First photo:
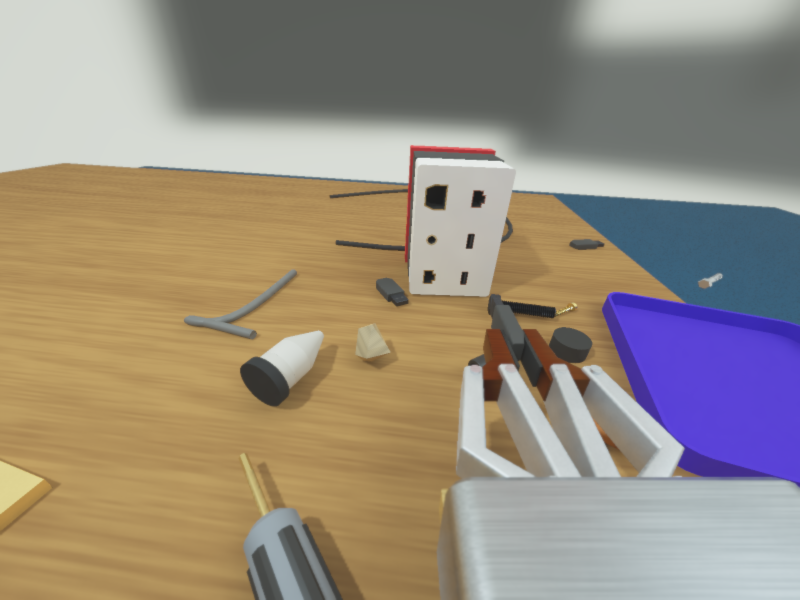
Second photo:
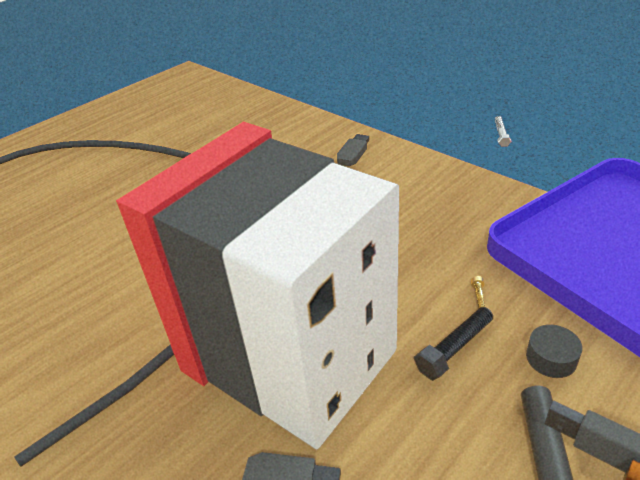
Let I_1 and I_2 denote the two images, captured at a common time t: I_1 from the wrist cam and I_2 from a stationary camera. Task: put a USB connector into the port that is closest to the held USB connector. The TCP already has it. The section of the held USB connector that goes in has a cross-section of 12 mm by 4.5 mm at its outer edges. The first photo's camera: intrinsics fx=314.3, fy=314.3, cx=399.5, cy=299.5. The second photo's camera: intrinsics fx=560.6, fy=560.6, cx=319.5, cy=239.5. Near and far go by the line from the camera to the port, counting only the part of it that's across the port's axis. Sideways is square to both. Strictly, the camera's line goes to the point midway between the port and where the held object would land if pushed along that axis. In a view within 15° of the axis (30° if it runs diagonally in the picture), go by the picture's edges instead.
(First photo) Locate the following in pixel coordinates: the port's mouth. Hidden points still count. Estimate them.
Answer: (470,241)
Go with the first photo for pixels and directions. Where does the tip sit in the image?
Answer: (494,305)
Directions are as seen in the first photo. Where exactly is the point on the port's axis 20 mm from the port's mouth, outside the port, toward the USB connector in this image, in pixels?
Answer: (475,251)
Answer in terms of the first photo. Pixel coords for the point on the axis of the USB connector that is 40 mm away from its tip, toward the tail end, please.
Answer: (514,348)
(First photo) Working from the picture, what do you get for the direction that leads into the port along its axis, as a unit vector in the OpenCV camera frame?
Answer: [0.00, -0.53, 0.85]
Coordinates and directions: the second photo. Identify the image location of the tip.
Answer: (548,412)
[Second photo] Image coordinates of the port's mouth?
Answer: (369,312)
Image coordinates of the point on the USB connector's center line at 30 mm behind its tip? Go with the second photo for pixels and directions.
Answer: (630,452)
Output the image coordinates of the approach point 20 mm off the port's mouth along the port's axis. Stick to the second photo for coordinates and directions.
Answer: (407,330)
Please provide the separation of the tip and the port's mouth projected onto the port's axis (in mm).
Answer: 83.9 mm
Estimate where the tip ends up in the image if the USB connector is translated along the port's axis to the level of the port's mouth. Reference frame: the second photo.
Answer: (369,324)
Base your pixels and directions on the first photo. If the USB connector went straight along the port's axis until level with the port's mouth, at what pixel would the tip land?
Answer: (469,251)
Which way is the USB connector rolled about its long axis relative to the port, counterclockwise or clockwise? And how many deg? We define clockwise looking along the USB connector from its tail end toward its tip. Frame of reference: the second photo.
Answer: counterclockwise, 2 degrees
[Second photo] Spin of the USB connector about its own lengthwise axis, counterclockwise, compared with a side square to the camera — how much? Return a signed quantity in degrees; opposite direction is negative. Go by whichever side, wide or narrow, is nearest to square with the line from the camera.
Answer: -34
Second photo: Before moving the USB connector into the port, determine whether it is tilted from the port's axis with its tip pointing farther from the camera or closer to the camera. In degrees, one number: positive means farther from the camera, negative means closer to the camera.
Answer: 0
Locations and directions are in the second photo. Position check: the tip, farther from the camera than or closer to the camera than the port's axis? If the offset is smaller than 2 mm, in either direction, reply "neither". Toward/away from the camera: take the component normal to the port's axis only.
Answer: farther
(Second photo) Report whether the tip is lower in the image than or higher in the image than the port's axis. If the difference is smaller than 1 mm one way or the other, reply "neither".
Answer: lower
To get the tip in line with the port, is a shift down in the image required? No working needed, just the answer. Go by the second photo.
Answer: no
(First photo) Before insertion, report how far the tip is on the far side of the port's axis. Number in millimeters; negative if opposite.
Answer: +7.4
